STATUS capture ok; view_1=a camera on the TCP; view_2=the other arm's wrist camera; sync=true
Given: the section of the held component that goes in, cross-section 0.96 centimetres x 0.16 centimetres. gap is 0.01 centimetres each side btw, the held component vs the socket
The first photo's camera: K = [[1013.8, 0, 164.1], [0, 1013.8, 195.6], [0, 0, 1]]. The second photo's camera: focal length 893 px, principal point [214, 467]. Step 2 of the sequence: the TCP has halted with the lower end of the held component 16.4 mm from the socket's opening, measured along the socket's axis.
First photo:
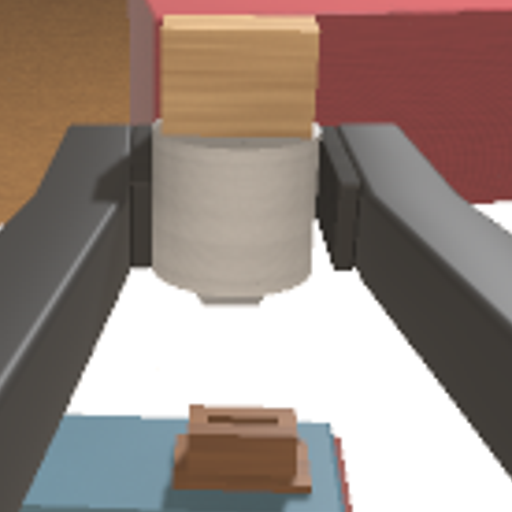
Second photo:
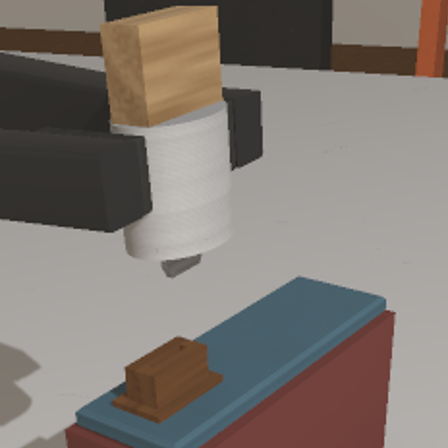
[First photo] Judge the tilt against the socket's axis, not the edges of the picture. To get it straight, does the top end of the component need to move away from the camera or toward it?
Away

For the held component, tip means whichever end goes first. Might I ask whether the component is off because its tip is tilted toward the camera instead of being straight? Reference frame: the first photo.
No

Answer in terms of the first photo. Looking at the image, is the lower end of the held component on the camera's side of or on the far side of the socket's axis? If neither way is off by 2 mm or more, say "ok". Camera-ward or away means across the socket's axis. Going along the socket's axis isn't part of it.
far side

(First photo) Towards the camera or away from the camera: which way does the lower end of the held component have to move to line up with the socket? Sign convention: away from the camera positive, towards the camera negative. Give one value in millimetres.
-3.4

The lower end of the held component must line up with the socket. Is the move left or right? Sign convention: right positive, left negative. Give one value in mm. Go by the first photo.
2.1

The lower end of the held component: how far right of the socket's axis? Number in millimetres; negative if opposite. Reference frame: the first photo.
-2.1
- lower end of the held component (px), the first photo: [230, 303]
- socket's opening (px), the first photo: [242, 420]
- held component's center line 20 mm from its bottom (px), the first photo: [234, 168]
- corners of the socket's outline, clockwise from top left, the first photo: [207, 415], [277, 417], [278, 425], [207, 423]
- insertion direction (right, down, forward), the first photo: [0.00, 0.93, 0.36]
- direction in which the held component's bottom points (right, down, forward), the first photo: [0.00, 0.92, 0.40]
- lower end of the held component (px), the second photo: [183, 269]
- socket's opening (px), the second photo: [166, 355]
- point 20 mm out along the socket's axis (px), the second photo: [159, 249]
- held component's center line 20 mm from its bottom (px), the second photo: [172, 149]
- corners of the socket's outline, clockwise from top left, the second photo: [145, 365], [179, 344], [187, 346], [153, 367]
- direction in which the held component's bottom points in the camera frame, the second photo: [0.07, 0.83, 0.55]
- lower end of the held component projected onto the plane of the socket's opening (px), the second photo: [188, 356]
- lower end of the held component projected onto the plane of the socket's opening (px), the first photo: [228, 406]

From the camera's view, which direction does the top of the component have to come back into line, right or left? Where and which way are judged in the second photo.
Right
